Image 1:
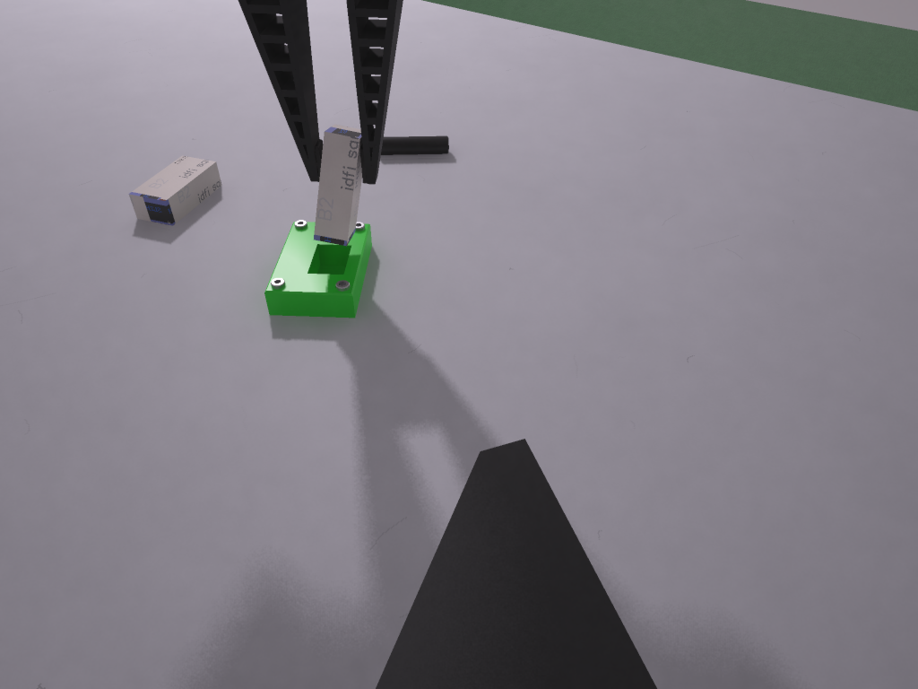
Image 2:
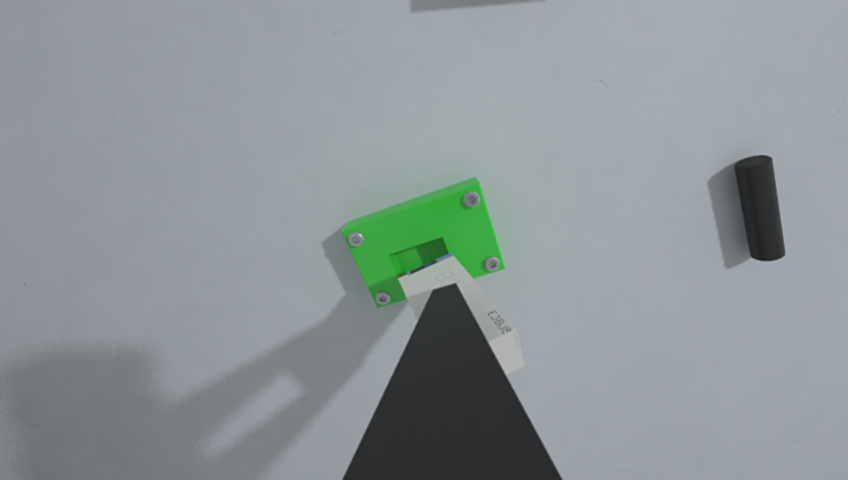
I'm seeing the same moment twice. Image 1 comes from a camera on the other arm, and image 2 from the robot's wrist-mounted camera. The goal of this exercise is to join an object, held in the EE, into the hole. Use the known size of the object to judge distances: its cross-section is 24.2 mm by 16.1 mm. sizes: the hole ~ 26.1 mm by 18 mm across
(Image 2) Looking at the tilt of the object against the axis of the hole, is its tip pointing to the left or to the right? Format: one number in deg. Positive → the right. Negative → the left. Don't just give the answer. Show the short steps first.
Tip at (430, 279)
10 mm back along its center line: (437, 292)
If it were straight, that would be at (430, 291)
The difference has a component of 7.9 px to the right
At about 2.53 px/mm, that's 7.9 / 2.53 = 3.1 mm
Its back end leans asin(3.1 / 10) = 18° that way, so its tip points to the left
So: -18
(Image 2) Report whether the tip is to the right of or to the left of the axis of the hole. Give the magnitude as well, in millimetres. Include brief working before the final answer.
Tip at (430, 279), hole at (421, 263)
Gap along the axis ≈ 12.2 mm
Pushed straight in, it lands at (430, 267)
Its miss has a component of 8.2 px to the right
Scale that way ≈ 2.2 px/mm
Offset = 8.2 / 2.2 = 3.7 mm
So: 3.7 mm right
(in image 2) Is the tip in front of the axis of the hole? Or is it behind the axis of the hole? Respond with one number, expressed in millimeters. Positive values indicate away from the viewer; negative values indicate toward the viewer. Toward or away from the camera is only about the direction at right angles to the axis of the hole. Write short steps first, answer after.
Image 2: tip at (430, 279), hole at (421, 263)
Image 1: tip at (335, 235), hole at (330, 259)
Let g be the gap along the axis, d the offset away from image 2's camera, and s the offset to the right in image 2
s ≈ 3.7 mm
In image 2 it looks 6.8 mm out along the axis: 0.41 g + 0.91 d - 0.03 s = 6.8
In image 1 it looks 11.1 mm out along the axis: 0.83 g - 0.32 d + 0.46 s = 11.1
Solving: g = 12.1 mm, d = 2.1 mm
So: 2.1
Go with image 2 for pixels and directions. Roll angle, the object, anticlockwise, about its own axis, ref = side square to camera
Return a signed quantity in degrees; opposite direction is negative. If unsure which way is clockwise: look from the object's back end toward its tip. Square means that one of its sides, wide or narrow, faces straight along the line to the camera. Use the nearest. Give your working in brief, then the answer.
Across its tip, its midline runs from (403, 291) to (455, 268)
Square to the camera, that would run from (405, 295) to (454, 264)
So it's rolled about 10° clockwise
So: -10
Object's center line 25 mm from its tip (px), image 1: (340, 186)
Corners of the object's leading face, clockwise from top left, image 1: (324, 226), (355, 232), (346, 246), (313, 239)
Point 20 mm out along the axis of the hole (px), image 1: (325, 224)
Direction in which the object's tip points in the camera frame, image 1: [-0.19, 0.88, 0.43]
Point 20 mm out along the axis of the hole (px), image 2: (420, 283)
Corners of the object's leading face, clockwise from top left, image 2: (397, 276), (450, 252), (460, 282), (409, 306)
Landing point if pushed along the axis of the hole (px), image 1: (337, 256)
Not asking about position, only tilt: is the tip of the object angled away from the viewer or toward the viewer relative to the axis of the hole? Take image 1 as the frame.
Toward
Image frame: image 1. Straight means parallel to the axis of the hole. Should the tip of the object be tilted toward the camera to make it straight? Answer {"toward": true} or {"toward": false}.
{"toward": false}
